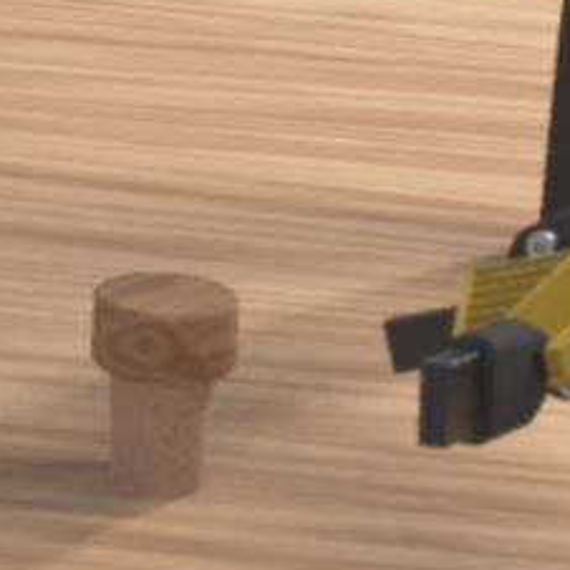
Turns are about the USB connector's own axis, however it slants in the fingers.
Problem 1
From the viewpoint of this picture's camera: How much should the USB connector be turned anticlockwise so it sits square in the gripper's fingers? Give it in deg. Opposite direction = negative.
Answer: 16

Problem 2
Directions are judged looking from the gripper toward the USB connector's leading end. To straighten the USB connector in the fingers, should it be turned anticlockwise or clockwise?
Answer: Clockwise
